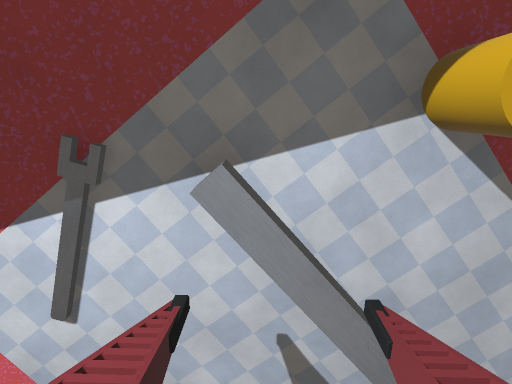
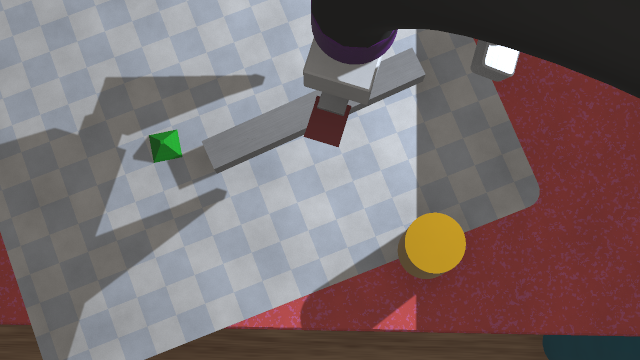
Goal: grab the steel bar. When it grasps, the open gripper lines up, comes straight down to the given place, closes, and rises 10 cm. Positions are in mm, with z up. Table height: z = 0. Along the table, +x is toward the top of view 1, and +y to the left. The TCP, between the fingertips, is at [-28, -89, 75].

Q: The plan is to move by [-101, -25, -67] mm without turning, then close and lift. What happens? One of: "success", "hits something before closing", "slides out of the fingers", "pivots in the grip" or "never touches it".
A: hits something before closing
